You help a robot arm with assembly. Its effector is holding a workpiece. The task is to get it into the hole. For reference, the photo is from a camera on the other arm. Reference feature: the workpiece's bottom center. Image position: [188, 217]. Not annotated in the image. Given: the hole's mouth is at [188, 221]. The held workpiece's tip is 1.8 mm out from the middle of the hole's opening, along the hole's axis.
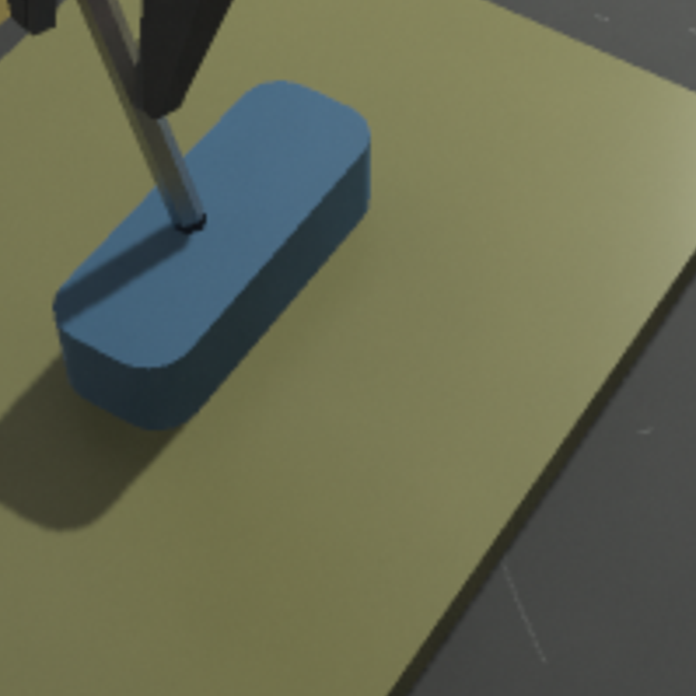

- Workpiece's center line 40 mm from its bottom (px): [103, 14]
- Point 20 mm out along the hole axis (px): [179, 136]
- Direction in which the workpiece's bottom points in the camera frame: [0.21, 0.67, 0.71]
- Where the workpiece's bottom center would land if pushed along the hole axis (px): [189, 224]
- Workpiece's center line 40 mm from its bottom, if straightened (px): [167, 36]
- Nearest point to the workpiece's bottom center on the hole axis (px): [188, 213]

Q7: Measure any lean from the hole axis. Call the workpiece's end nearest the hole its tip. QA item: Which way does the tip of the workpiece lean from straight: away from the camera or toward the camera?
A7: The tip leans 11.3° toward the camera.

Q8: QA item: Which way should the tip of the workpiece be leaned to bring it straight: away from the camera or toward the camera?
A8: The tip should be leaned 11.3° away from the camera.

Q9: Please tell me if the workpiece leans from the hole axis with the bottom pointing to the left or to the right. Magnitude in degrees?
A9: Right, 13.2°

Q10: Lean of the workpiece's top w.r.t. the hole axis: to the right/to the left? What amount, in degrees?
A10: Left, 13.2°

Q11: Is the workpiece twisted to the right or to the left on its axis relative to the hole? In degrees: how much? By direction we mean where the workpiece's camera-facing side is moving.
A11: Unclear from this view: somewhere between 32.0° left and 0.0°. A closer look or another angle would help.
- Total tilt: 17.3°
